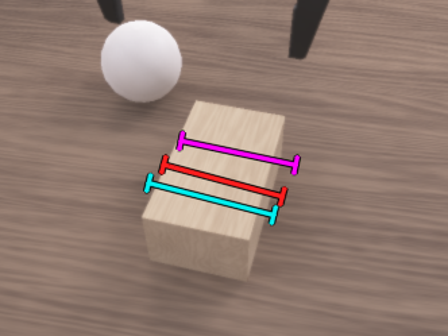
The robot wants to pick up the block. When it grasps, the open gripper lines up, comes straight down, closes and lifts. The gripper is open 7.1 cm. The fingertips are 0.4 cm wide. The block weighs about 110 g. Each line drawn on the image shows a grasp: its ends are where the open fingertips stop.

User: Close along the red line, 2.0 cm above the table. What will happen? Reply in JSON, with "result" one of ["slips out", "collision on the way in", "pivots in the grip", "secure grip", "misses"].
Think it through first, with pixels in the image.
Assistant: Open fingertips: [163, 164] and [282, 196]
Way in: clear.
The fingers overlap it by 1.7 cm from their tips.
Width at the pads: 5.3 cm
Once gripped, the pads press on it about 5° from head-on.
Weight: about 110 g
Center of mass: [219, 185], 0.3 cm horizontally from the middle of where it's gripped
The pads can hold that.
Answer: {"result": "secure grip"}
